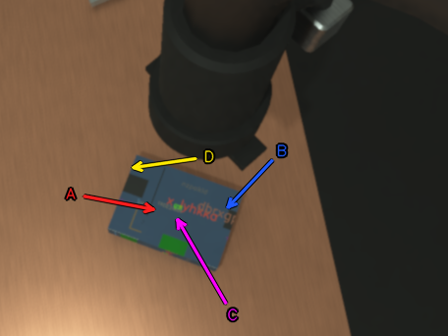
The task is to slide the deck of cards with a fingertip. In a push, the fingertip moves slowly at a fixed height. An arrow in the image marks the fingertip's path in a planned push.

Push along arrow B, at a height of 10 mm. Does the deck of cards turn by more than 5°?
Yes
